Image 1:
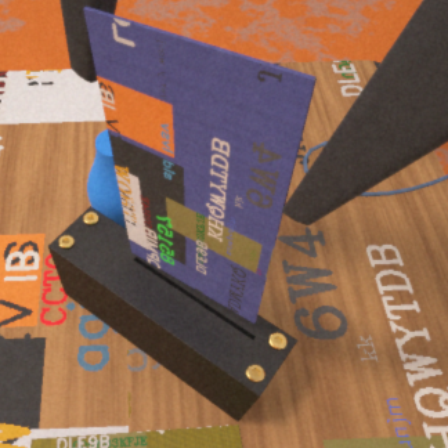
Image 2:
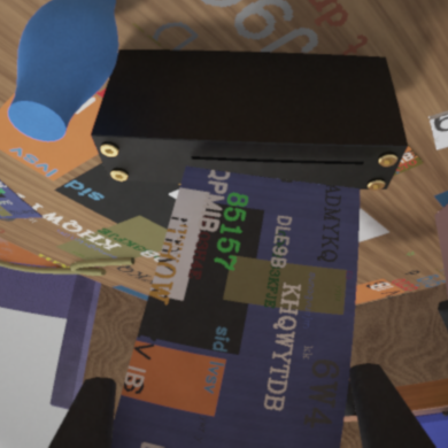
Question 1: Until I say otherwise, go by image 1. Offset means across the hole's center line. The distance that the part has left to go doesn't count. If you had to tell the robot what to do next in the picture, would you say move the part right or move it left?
I'd say move it right.
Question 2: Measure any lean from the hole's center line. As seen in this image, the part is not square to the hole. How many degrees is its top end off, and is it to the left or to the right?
6 degrees, to the left
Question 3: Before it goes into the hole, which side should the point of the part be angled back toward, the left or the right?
It should be angled back toward the left.
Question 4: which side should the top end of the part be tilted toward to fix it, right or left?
right
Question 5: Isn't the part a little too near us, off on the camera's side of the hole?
No
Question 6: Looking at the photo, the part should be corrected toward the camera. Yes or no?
Yes
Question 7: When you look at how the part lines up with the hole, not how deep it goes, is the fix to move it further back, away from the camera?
No
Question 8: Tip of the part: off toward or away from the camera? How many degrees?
Toward, 3°
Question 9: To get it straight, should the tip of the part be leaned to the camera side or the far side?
Lean it 3° to the far side.
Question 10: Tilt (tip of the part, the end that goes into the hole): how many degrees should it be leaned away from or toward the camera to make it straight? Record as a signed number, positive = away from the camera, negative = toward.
3°
